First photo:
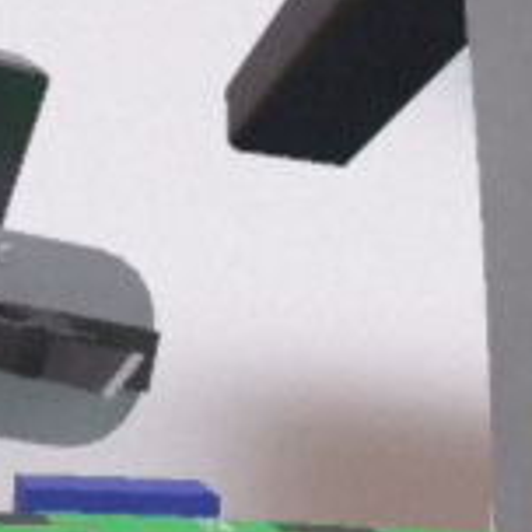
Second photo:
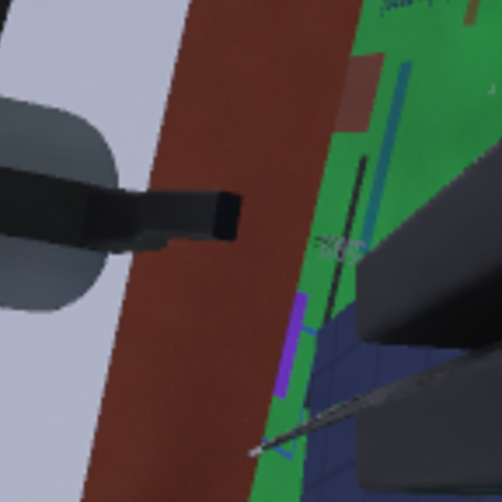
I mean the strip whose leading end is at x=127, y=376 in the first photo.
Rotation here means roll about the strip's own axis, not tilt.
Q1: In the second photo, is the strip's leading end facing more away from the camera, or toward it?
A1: away
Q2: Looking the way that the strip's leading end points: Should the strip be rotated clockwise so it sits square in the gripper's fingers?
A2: yes
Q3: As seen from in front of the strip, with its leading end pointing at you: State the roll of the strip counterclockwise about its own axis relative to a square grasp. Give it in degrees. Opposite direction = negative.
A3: -29
